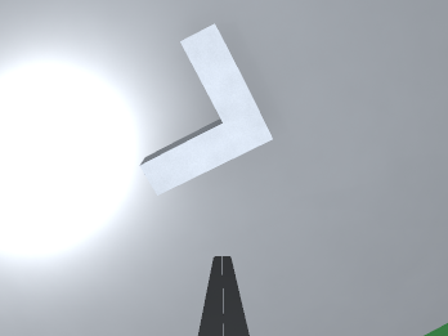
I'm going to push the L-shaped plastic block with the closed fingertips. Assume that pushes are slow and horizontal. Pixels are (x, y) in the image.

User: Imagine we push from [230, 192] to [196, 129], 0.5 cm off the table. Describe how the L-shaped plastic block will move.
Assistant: It slides, and turns clockwise by about 20° (seen from above).
